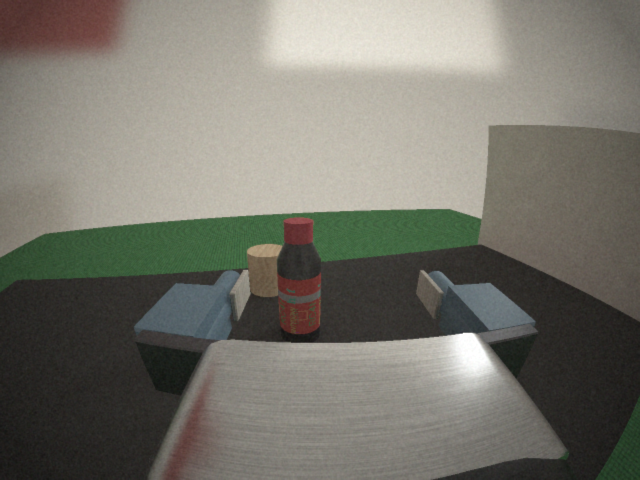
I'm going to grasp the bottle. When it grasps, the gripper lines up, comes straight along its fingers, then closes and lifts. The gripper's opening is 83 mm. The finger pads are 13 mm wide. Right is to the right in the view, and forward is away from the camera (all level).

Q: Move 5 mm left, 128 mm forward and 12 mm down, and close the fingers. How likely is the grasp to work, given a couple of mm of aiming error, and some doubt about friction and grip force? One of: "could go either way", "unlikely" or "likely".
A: unlikely

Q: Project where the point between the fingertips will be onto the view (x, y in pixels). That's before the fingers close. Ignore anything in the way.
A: [322, 234]
